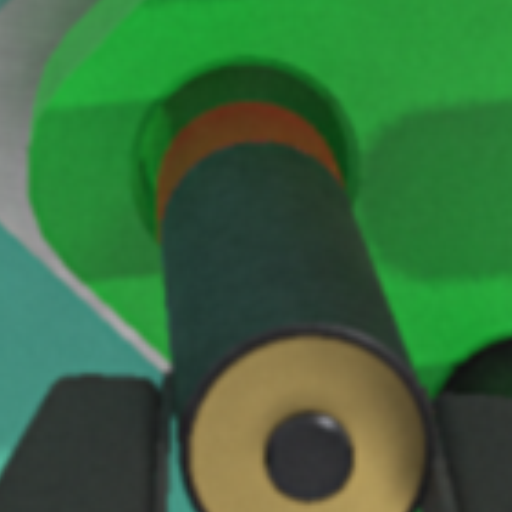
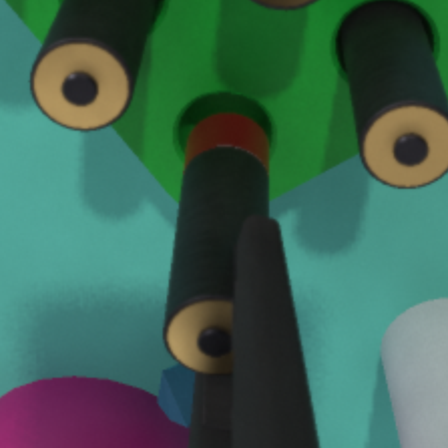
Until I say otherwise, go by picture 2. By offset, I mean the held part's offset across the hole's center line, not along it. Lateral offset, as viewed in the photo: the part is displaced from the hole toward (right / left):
Right
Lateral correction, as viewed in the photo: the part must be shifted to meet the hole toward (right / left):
Left
